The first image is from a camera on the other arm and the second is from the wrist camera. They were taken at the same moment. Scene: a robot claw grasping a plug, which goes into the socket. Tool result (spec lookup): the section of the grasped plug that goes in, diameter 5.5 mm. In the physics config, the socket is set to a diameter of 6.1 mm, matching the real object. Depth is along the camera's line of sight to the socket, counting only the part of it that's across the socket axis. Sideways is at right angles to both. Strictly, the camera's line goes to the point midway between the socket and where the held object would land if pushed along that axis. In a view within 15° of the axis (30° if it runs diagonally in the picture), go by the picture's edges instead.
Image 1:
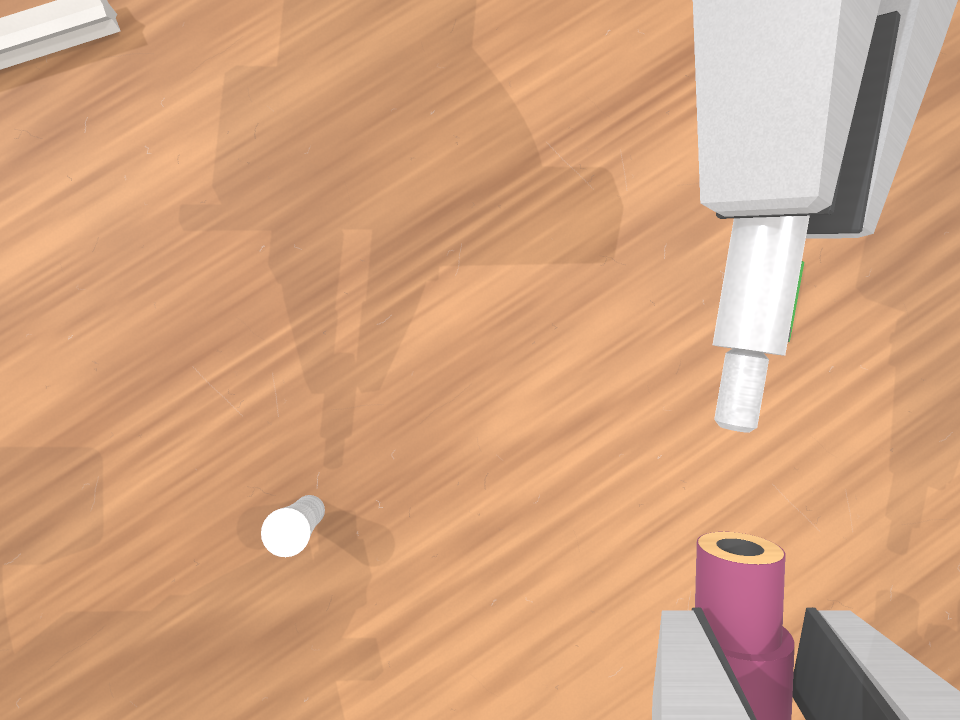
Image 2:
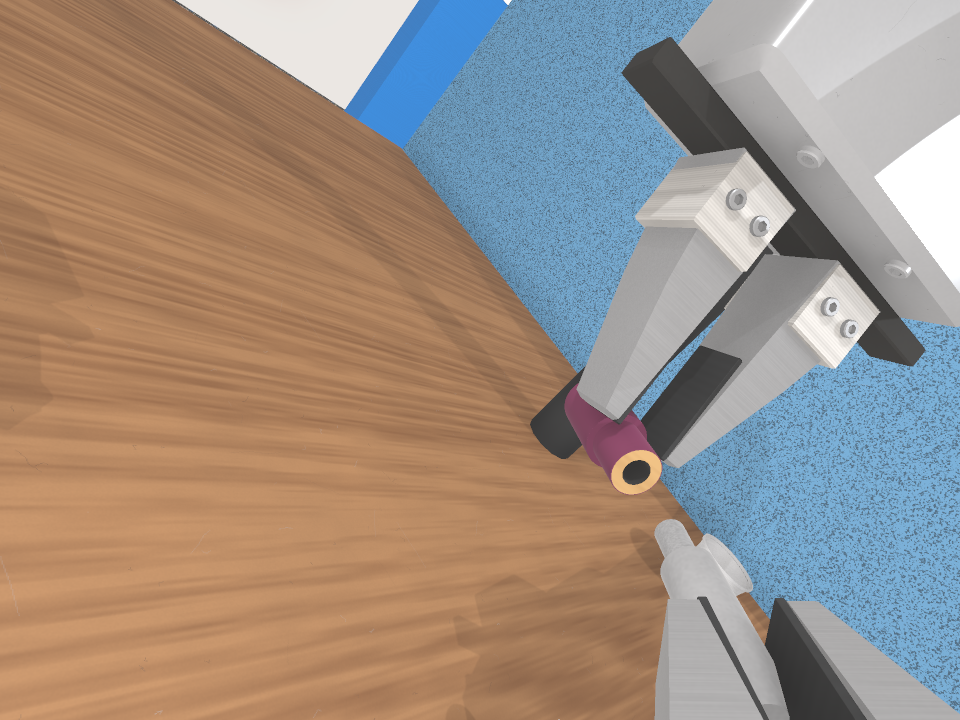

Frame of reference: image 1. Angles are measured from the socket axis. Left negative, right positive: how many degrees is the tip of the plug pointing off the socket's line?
-7°
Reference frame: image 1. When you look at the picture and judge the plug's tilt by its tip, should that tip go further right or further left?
The tip should go further right.
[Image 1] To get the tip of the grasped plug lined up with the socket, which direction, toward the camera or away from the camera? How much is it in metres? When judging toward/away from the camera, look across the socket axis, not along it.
0.0006 m toward
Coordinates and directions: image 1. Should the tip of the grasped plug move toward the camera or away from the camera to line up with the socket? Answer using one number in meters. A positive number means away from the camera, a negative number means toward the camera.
-0.0006
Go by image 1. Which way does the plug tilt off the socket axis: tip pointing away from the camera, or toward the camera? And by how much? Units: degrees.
5° toward
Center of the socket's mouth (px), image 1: [739, 547]
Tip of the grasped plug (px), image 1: [734, 429]
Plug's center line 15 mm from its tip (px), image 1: [752, 321]
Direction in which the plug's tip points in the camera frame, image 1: [-0.15, 0.99, 0.05]
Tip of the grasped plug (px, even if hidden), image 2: [668, 529]
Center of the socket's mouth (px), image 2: [636, 472]
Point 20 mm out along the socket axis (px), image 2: [678, 537]
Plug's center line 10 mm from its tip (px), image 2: [686, 565]
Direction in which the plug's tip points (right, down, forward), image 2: [0.00, -0.31, 0.95]
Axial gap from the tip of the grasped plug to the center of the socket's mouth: 0.0162 m
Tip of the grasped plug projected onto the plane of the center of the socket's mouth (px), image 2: [635, 477]
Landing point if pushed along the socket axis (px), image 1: [730, 544]
